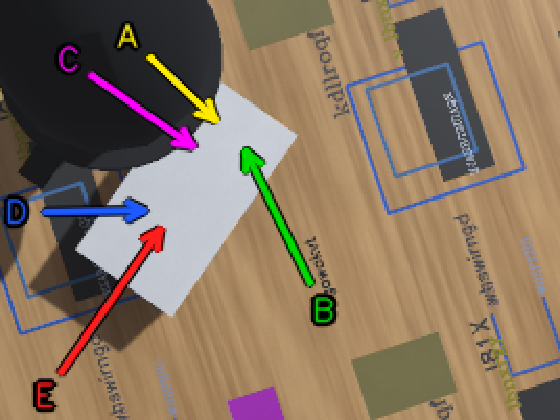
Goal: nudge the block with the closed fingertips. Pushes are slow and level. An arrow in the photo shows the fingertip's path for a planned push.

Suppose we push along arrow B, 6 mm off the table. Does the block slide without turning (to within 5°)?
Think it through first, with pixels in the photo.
The push goes from [310, 283] to [245, 151].
In the photo, it goes mostly up.
The center of mass is at [185, 190].
The push's line passes right of the center of mass.
Pushing up, right of the center of mass, turns it counterclockwise.
Answer: No
